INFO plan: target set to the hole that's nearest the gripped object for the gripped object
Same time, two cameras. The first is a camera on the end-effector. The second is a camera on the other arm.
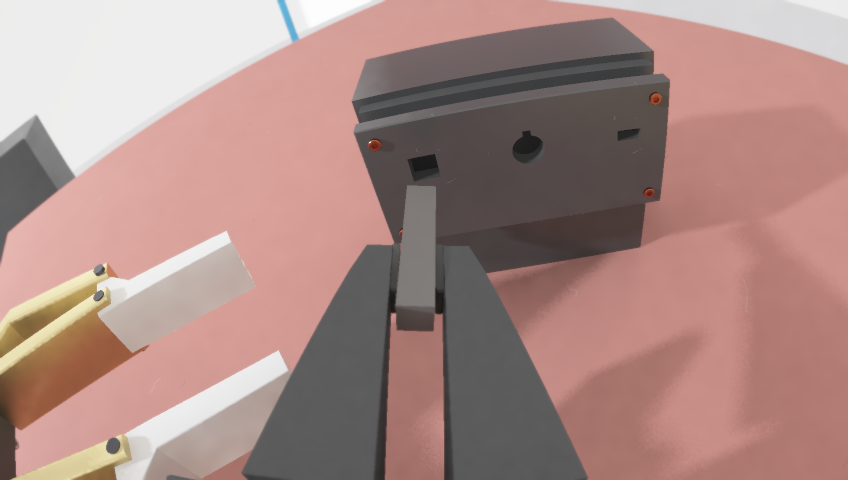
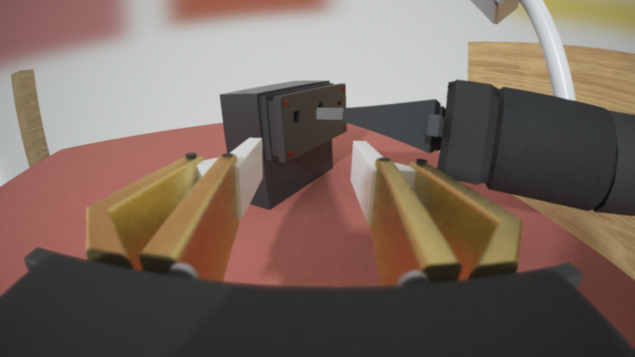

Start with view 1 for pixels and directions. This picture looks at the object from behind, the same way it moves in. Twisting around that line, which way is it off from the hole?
Clockwise.
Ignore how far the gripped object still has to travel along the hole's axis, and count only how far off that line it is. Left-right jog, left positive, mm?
-0.7 mm
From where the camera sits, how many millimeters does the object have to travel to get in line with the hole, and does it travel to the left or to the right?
0.7 mm, to the right
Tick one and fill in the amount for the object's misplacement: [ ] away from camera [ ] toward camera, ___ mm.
Toward camera, 2.9 mm
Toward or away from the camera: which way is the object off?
Toward the camera
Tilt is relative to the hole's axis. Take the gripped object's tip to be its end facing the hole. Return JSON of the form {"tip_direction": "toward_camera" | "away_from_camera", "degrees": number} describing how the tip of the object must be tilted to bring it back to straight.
{"tip_direction": "toward_camera", "degrees": 3}
